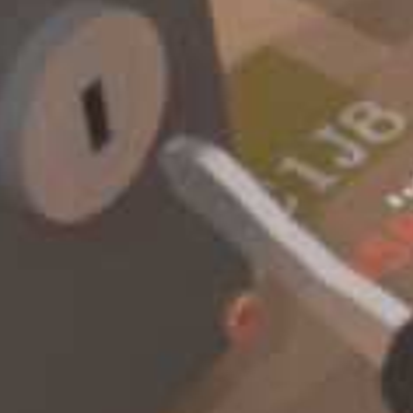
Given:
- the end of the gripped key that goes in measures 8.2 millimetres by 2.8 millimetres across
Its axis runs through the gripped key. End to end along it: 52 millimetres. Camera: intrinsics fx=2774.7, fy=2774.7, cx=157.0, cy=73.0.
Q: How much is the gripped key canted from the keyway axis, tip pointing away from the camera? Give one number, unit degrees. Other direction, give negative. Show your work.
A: If it were straight, the gripped key would be seen about 57° from end-on
It's seen about 71° from end-on
Its tail end leans 71 - 57 = 14° away from the camera, so its tip points toward the camera
So: -14

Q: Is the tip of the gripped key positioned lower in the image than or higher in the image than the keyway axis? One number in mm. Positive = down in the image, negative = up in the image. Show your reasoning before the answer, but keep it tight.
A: Tip at (169, 147), keyway at (96, 116)
Gap along the axis ≈ 10.2 mm
Pushed straight in, it lands at (95, 117)
Its miss has a component of 1.7 px down in the image
Scale that way ≈ 9.35 px/mm
Offset = 1.7 / 9.35 = 0.2 mm
So: 0.2

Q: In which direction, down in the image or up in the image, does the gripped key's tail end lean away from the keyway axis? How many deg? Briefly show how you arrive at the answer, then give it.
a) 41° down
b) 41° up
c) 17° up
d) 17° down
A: Tip at (169, 147)
30 mm back along its center line: (383, 328)
If it were straight, that would be at (405, 243)
The difference has a component of 88.0 px down in the image
At about 10.0 px/mm, that's 88.0 / 10.0 = 8.8 mm
Its tail end leans asin(8.8 / 30) = 17° that way, so its tip points up in the image
So: d

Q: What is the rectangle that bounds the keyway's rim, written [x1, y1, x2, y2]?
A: [80, 76, 112, 156]

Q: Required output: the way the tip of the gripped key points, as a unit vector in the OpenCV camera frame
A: [-0.72, -0.60, 0.34]

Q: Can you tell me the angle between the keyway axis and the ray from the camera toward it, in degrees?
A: 56°
